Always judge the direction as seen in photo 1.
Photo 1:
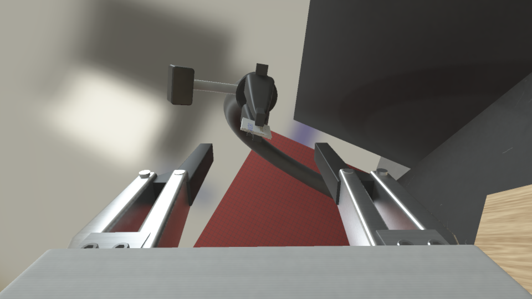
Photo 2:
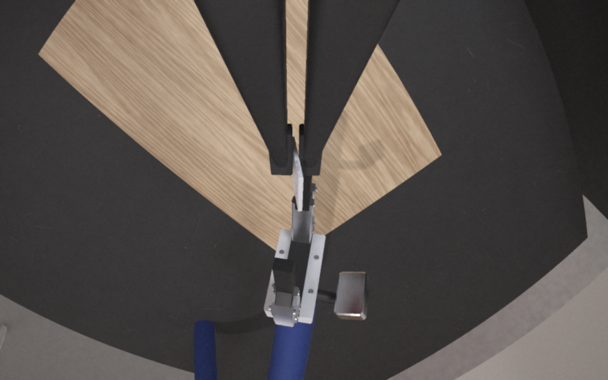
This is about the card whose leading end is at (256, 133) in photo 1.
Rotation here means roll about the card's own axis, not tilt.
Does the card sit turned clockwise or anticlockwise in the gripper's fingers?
Clockwise
